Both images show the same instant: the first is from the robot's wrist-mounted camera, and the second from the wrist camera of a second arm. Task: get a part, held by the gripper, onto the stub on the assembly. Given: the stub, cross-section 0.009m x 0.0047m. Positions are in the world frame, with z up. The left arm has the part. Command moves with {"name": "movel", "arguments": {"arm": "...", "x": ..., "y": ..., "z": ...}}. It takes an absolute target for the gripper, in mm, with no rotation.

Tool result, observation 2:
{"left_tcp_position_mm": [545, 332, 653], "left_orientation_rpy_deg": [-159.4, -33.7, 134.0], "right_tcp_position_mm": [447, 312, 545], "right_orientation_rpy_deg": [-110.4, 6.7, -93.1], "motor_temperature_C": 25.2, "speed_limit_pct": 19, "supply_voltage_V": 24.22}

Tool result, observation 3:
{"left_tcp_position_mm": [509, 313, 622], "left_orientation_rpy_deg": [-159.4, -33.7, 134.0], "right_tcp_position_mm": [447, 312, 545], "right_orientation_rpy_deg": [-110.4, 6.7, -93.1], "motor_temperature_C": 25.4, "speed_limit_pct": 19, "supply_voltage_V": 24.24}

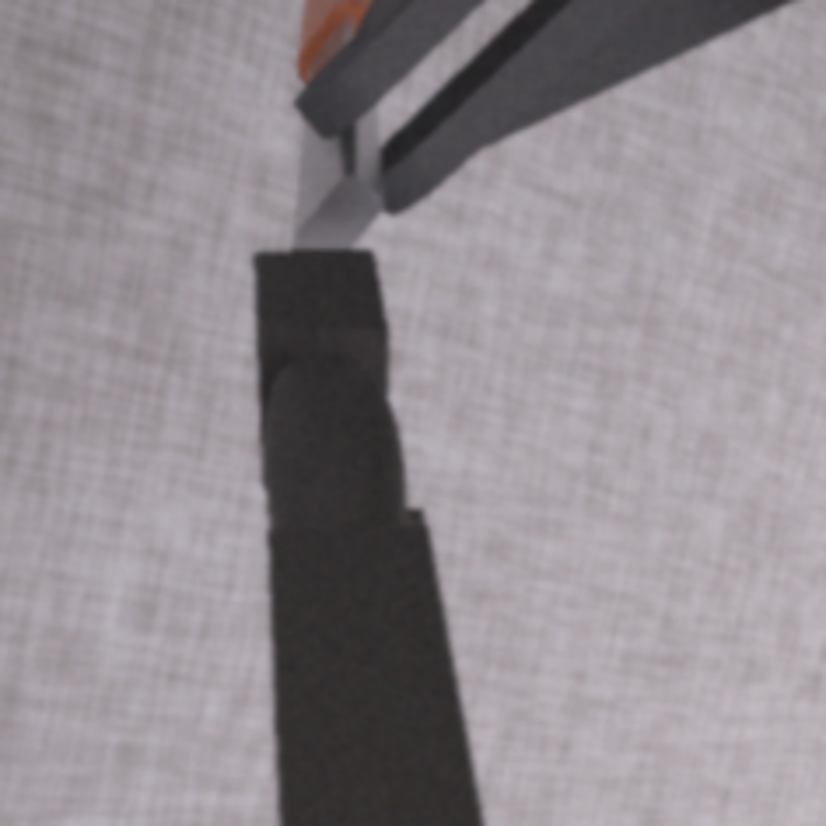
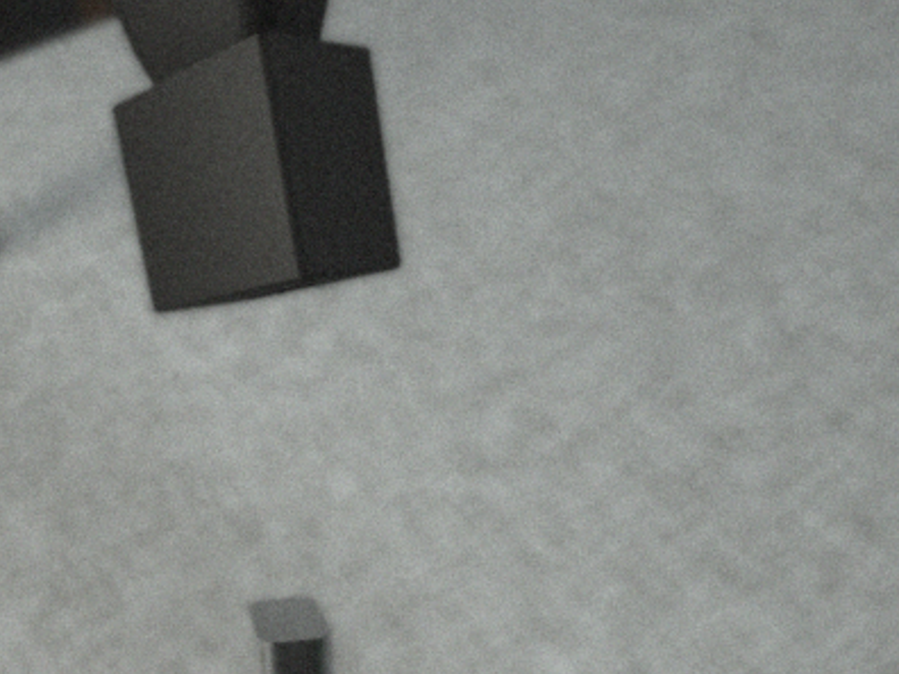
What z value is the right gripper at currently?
545 mm
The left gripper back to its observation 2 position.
{"name": "movel", "arguments": {"arm": "left", "x": 545, "y": 332, "z": 653}}
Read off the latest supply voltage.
24.24 V
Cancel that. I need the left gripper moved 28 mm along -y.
{"name": "movel", "arguments": {"arm": "left", "x": 509, "y": 285, "z": 622}}
